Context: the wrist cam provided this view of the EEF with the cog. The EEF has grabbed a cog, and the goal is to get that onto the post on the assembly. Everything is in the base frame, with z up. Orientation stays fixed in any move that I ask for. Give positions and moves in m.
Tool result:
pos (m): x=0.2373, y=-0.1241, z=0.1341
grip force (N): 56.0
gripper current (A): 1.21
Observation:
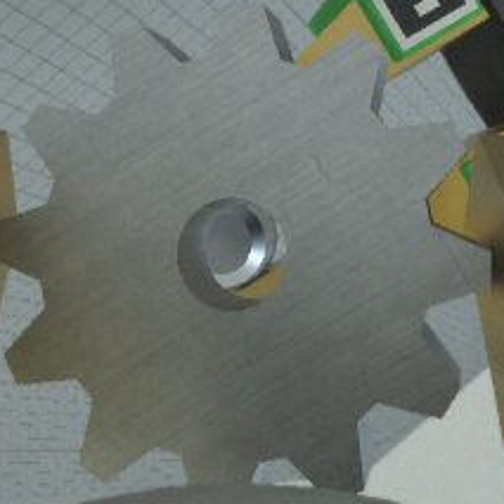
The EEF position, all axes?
x=0.2373, y=-0.1241, z=0.1341

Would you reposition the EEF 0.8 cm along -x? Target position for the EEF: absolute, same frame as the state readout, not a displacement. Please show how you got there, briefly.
Now at x=0.2373, y=-0.1241, z=0.1341
Move by x=-0.0080, y=0.0000, z=0.0000
x: 0.2373 - 0.0080 = 0.2293
y: -0.1241 + 0.0000 = -0.1241
z: 0.1341 + 0.0000 = 0.1341
So: x=0.2293, y=-0.1241, z=0.1341
